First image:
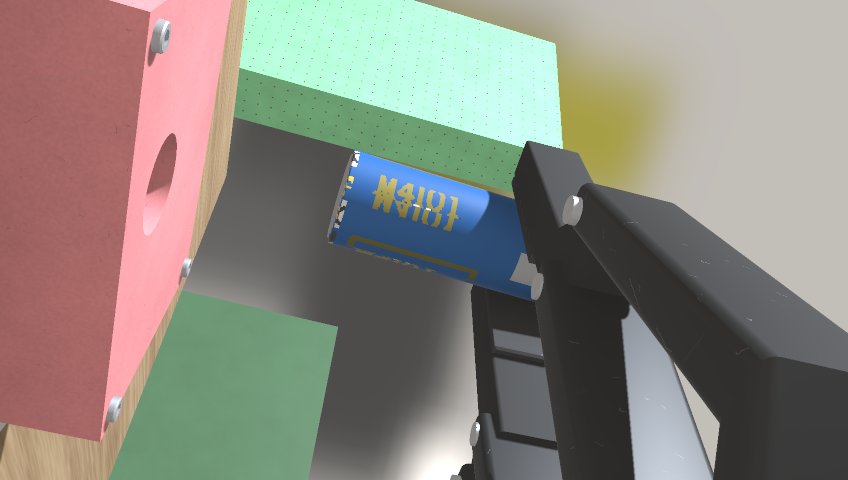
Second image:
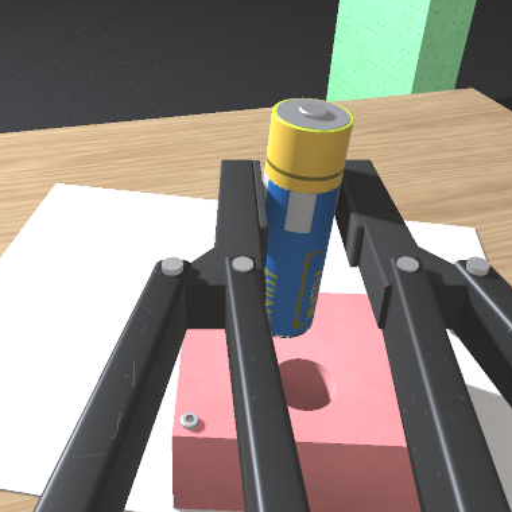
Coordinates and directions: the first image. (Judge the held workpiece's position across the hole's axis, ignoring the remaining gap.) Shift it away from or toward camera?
Away

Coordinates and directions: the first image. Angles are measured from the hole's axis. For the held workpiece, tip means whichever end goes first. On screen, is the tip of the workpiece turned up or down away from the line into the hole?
up

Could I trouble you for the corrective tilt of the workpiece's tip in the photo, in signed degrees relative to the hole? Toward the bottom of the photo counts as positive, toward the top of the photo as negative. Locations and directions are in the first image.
+2°

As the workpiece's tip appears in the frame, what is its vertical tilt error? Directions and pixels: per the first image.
Tip tilted up

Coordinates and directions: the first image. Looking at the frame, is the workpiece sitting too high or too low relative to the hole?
Too high
